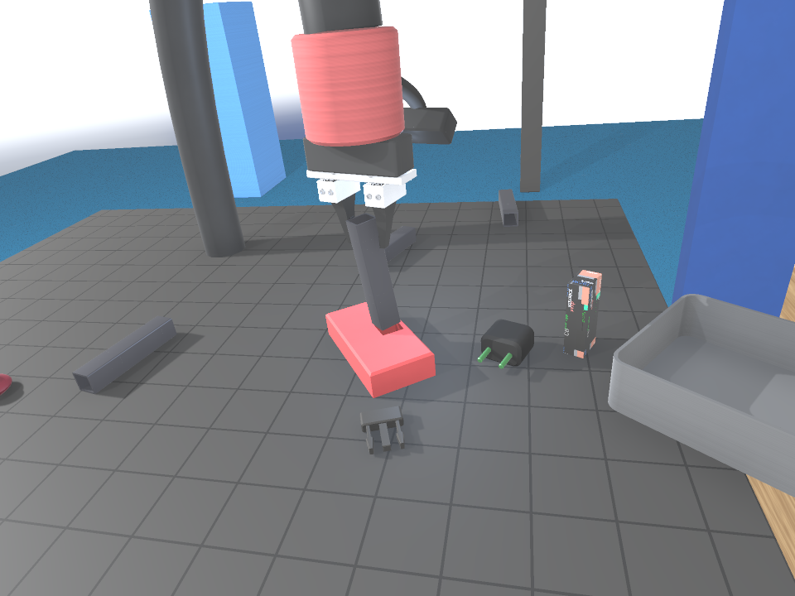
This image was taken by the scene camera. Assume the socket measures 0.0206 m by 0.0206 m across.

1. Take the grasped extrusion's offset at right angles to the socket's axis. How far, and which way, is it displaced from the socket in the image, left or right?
1.8 mm left

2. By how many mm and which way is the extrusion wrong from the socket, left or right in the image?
1.8 mm left

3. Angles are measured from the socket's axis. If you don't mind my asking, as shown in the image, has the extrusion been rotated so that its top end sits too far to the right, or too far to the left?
Its top end sits 6° too far to the left.

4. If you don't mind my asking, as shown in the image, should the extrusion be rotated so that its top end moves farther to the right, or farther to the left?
Its top end should move 6° farther to the right.

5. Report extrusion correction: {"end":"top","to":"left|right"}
{"end":"top","to":"right"}

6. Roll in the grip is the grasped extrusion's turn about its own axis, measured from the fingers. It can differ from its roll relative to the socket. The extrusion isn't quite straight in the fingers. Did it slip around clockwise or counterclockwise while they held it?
It slipped around clockwise, 29 degrees.

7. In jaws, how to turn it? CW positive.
-29°

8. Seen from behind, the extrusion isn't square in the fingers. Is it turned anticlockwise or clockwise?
clockwise
